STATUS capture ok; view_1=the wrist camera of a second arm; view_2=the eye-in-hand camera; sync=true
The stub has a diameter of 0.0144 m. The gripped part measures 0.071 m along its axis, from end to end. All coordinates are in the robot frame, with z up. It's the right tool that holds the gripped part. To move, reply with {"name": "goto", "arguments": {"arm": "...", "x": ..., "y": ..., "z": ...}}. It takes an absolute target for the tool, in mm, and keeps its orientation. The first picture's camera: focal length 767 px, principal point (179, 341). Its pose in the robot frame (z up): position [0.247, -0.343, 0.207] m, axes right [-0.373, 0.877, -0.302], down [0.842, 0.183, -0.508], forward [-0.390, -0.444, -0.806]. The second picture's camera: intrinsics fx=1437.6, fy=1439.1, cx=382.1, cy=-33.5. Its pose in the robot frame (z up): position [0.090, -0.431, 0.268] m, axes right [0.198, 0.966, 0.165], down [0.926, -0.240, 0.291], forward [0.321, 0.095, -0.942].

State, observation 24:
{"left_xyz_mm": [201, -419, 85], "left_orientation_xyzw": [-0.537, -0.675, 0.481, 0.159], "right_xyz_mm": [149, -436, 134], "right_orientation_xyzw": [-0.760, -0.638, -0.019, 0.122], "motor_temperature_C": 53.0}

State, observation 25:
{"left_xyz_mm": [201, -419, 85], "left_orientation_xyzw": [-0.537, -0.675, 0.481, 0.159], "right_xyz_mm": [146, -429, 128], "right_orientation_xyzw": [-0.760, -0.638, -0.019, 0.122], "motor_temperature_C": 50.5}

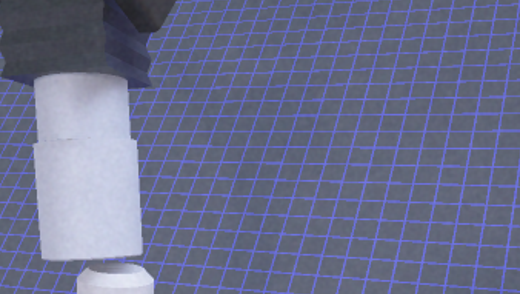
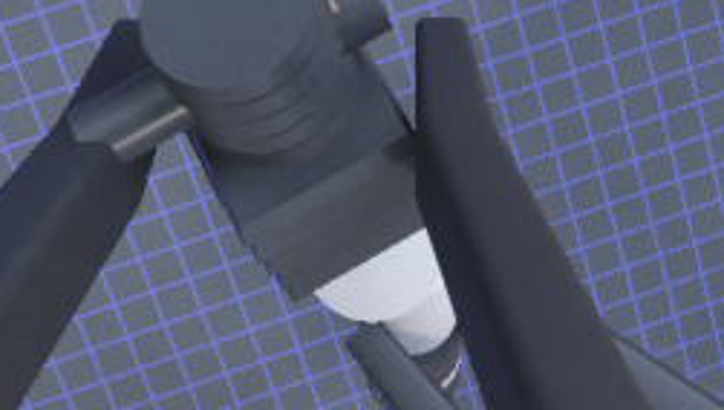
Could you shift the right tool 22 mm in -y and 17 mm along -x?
{"name": "goto", "arguments": {"arm": "right", "x": 129, "y": -451, "z": 128}}
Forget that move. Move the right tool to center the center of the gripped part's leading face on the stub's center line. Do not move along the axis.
{"name": "goto", "arguments": {"arm": "right", "x": 145, "y": -424, "z": 127}}
